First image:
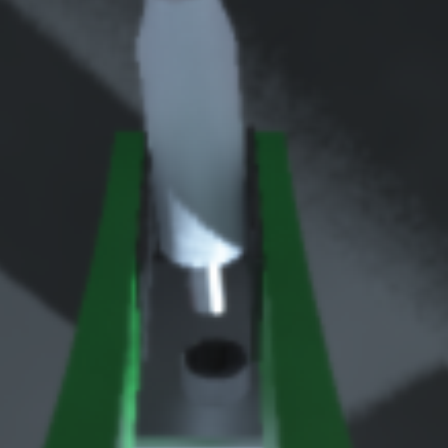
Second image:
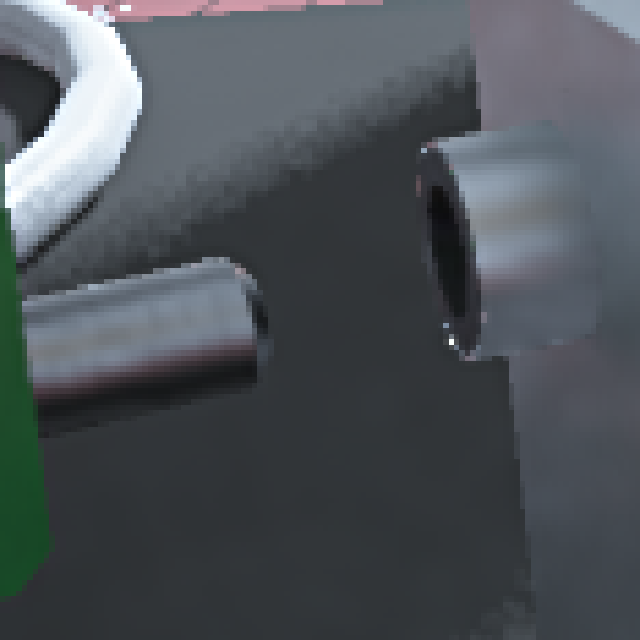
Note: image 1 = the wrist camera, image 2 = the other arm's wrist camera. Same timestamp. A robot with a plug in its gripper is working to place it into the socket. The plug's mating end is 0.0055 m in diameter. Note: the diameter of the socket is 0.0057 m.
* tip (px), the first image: x=210, y=305
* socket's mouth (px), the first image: x=216, y=358
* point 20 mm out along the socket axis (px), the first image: x=218, y=241
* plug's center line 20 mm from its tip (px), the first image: x=199, y=182
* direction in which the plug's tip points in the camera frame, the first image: [0.14, 0.85, 0.50]
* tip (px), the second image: x=254, y=319
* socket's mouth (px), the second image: x=449, y=251
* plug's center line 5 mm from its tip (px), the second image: x=136, y=346
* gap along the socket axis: 8.6 mm
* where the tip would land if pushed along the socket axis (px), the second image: x=457, y=279
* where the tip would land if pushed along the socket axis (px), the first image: x=209, y=354

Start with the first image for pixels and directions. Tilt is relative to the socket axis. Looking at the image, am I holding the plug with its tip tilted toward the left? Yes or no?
No

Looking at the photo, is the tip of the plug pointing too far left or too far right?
It's pointing too far right.

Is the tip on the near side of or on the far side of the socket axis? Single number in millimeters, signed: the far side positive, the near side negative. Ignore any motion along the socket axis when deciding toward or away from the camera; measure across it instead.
1.0

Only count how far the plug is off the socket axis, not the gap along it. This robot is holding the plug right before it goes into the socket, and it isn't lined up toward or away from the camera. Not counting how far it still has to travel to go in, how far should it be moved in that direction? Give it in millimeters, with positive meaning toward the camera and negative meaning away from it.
+1.0 mm
